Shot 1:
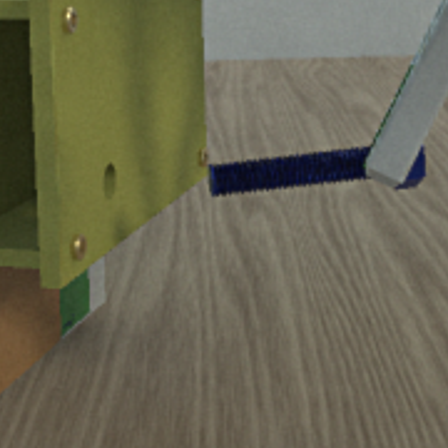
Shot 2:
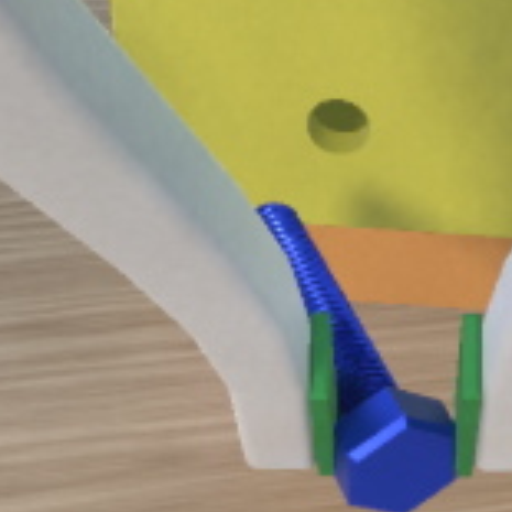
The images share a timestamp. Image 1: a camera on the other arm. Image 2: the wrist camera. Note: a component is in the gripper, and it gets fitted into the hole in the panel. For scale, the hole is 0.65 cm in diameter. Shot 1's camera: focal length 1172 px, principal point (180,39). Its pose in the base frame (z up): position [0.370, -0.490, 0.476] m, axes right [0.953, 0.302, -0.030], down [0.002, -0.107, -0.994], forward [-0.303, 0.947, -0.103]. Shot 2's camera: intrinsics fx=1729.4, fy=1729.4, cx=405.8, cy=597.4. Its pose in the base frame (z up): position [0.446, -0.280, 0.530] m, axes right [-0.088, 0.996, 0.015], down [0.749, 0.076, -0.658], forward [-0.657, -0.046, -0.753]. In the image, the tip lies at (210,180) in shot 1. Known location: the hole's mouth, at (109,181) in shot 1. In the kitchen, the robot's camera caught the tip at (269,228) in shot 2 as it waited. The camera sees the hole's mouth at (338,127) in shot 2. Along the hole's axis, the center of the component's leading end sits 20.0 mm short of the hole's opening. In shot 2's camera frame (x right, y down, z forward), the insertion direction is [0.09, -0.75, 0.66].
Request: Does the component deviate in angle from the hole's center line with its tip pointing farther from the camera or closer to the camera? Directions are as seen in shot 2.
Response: Farther
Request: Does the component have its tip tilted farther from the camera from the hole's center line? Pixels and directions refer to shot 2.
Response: Yes
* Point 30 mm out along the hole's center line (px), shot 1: (273,188)
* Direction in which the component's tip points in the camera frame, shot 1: [-0.99, 0.10, -0.13]
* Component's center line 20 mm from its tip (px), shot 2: (338,351)
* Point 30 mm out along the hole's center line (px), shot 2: (300,315)
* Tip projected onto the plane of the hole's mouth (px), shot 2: (296,108)
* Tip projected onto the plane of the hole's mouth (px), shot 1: (100,176)
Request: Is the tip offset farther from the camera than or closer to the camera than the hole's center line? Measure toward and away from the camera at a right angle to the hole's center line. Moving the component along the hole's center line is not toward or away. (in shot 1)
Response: Closer
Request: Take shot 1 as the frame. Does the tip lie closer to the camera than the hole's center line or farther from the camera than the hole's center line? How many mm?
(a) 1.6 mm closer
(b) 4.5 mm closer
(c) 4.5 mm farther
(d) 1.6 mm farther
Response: b
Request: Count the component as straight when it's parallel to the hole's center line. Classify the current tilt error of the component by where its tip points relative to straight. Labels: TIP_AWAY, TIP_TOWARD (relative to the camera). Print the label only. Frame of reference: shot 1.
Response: TIP_TOWARD
